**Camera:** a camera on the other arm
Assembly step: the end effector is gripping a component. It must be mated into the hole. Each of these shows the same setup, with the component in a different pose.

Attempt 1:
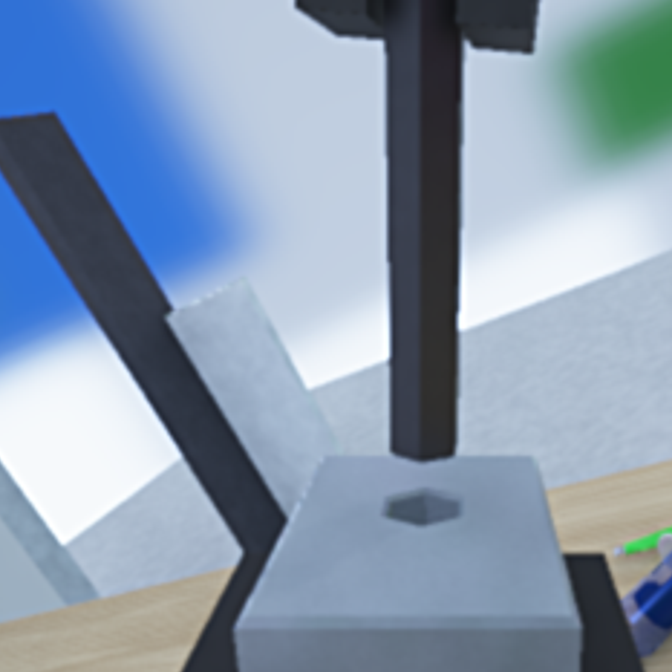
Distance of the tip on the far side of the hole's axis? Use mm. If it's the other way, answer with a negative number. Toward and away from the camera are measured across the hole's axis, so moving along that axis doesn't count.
3.0
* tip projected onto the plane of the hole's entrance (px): [425, 495]
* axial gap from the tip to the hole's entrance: 5.6 mm

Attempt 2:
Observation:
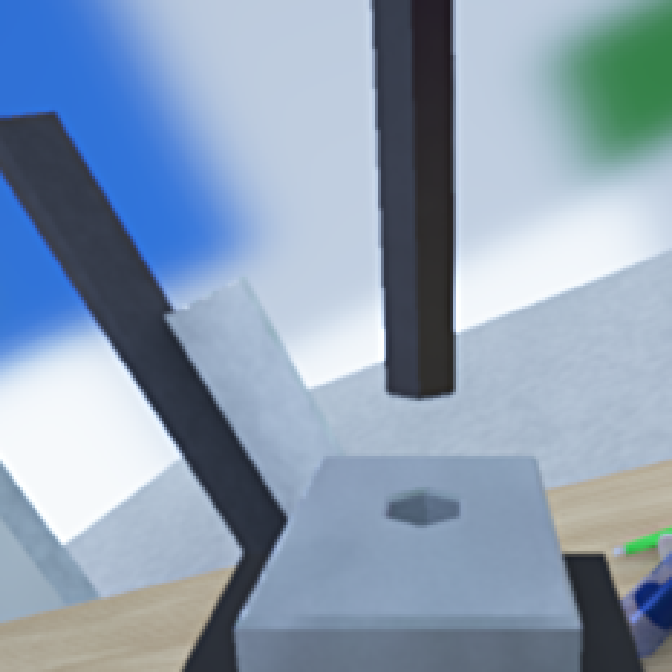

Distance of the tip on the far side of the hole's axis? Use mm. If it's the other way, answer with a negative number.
0.0
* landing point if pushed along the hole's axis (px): [423, 505]
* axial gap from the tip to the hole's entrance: 14.1 mm

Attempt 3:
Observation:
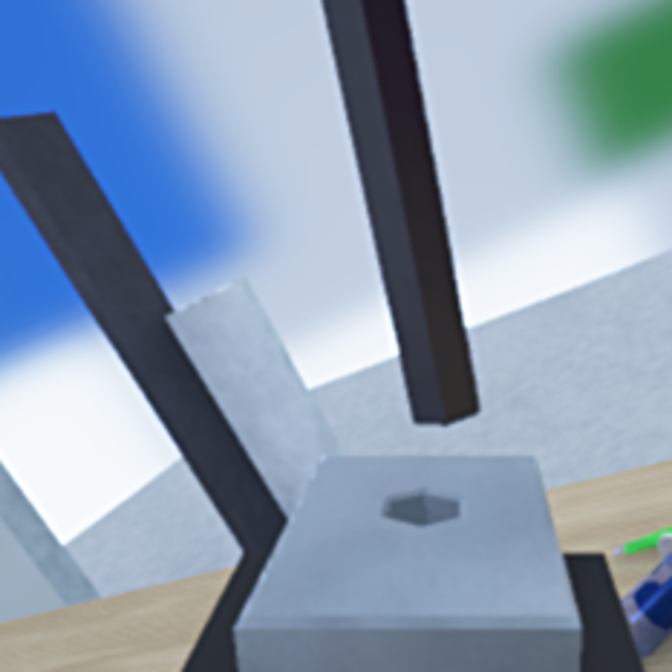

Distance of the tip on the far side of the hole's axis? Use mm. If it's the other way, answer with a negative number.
0.0
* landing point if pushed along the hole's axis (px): [448, 505]
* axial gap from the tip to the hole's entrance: 11.2 mm

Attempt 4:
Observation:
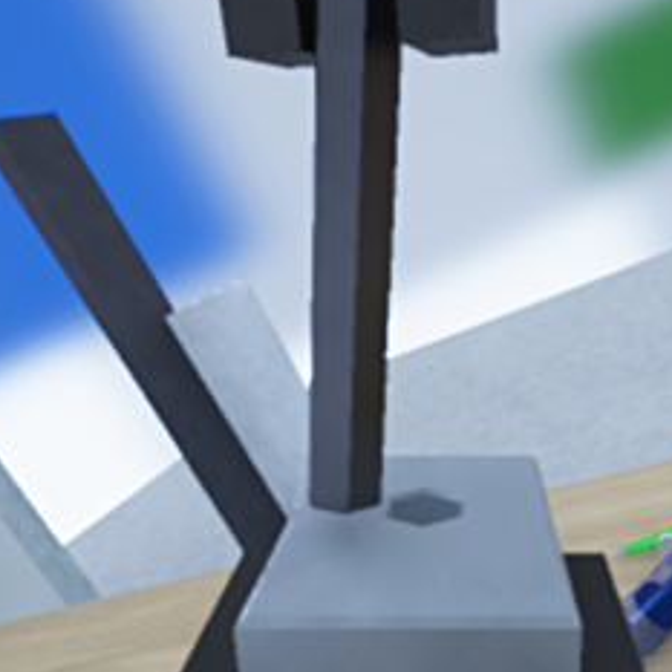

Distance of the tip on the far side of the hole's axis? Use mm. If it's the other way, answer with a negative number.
-4.5
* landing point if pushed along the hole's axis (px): [345, 527]
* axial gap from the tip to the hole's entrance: 3.1 mm

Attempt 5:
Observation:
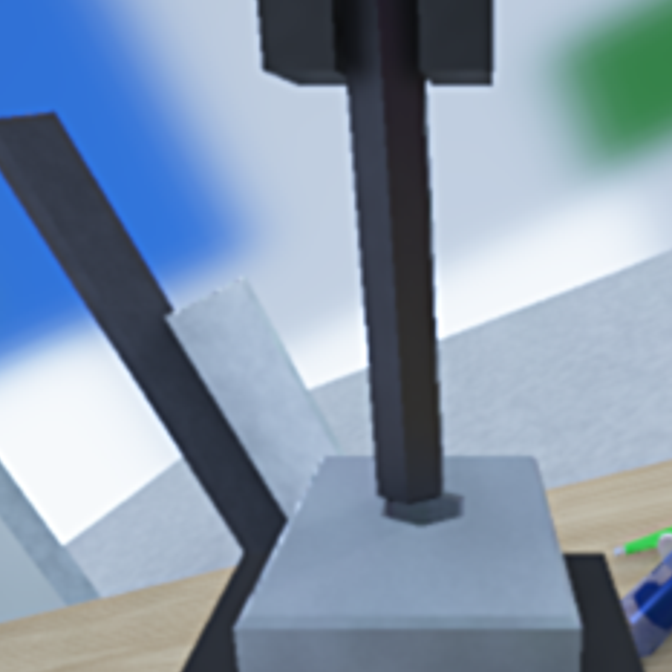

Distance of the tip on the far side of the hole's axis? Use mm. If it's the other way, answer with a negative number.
1.1
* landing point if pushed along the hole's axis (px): [412, 502]
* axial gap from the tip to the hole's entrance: 1.3 mm

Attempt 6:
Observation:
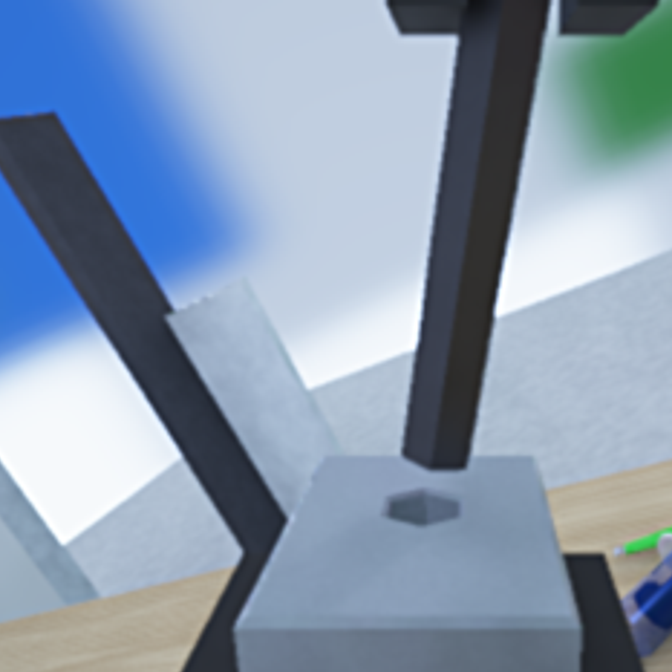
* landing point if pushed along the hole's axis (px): [436, 505]
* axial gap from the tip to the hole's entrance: 6.0 mm

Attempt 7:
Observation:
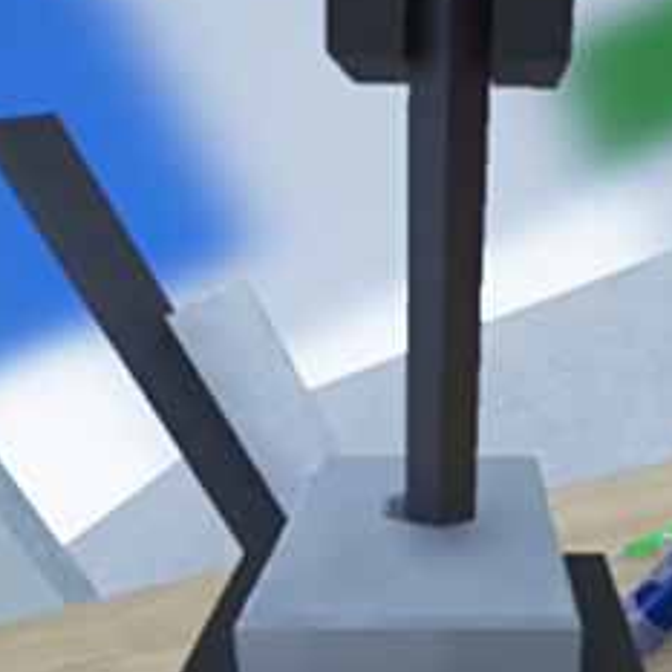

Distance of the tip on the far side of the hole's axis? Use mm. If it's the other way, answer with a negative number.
-5.2
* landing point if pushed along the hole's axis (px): [441, 525]
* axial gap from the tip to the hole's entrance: 1.4 mm

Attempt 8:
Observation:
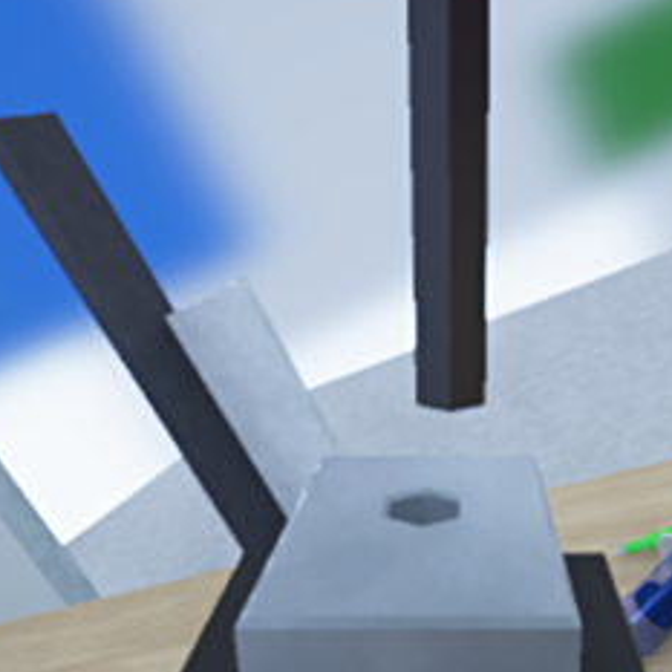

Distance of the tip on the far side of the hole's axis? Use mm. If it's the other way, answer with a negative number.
-1.1
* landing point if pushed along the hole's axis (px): [451, 509]
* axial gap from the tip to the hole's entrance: 13.1 mm
